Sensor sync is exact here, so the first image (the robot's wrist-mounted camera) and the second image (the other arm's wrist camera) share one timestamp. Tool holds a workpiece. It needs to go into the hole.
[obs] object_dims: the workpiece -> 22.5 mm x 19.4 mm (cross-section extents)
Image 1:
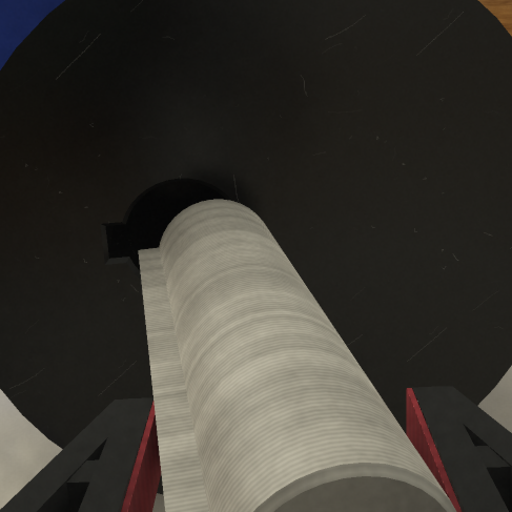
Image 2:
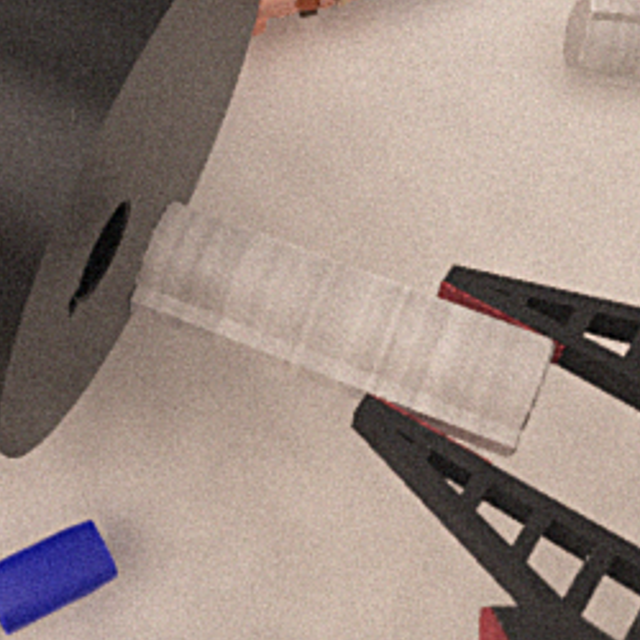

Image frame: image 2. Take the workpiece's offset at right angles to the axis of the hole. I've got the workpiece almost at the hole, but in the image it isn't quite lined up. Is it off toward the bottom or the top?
top
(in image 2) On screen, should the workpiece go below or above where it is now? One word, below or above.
below
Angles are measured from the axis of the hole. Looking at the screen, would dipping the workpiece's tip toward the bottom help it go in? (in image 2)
No
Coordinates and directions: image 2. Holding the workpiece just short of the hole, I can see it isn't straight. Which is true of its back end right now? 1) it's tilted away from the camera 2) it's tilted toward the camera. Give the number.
2
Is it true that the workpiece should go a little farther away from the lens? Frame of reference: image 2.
No
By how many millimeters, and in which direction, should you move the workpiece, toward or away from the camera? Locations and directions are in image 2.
2.3 mm toward the camera
